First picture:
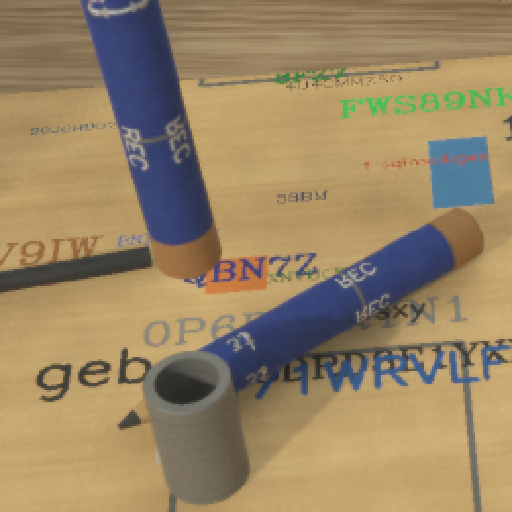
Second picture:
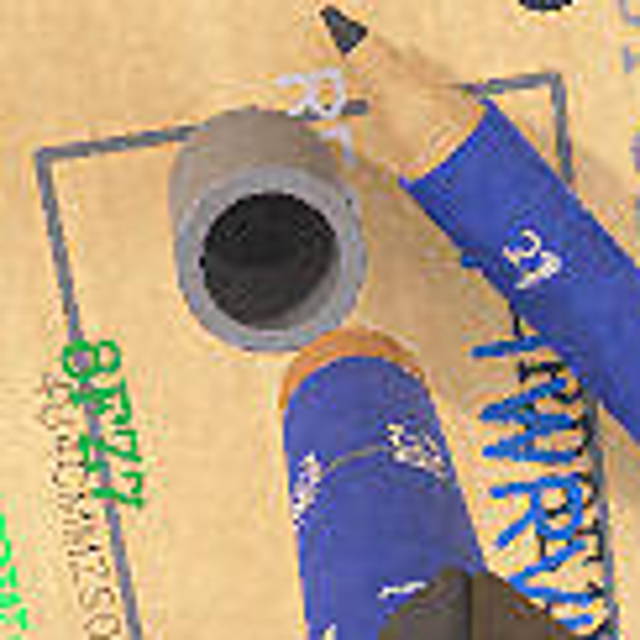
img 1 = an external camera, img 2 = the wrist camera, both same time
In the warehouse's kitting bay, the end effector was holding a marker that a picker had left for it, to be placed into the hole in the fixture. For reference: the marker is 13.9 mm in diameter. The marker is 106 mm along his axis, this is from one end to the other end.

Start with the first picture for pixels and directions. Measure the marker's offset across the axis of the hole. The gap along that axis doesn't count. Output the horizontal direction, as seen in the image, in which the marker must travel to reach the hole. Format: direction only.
left
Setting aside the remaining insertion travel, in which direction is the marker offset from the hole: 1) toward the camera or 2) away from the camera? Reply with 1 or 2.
2
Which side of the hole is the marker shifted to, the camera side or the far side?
The far side, 4 mm.
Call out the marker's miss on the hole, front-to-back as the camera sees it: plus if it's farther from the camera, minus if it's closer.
+4 mm
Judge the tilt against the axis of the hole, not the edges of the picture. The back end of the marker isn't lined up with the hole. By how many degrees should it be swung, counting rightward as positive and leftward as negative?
+2°
